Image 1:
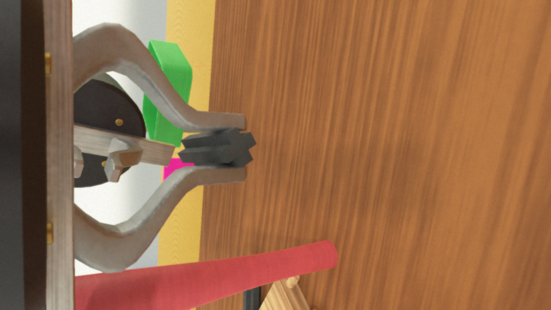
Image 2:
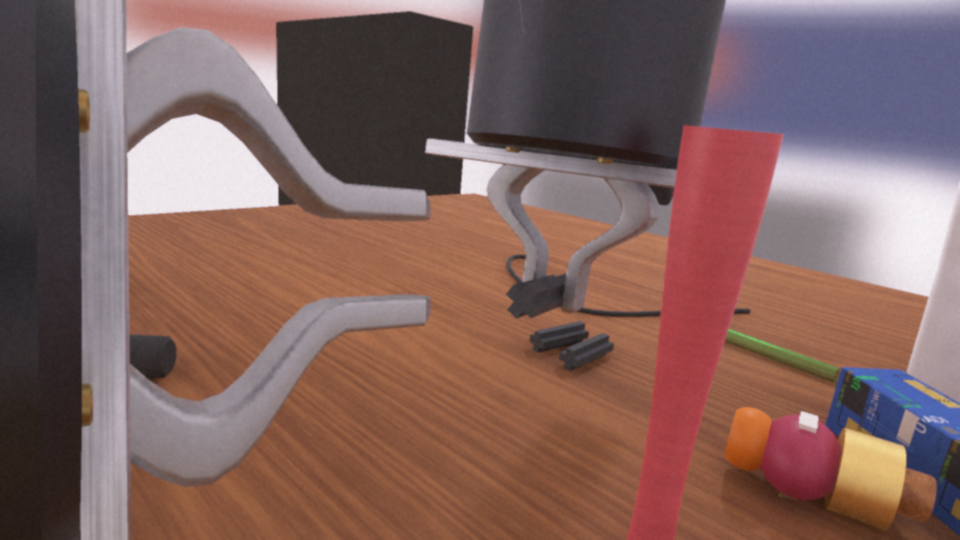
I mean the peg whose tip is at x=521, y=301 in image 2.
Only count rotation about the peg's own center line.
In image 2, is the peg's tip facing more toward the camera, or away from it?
Toward
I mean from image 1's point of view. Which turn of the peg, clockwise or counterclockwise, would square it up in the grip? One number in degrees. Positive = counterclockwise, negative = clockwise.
-29
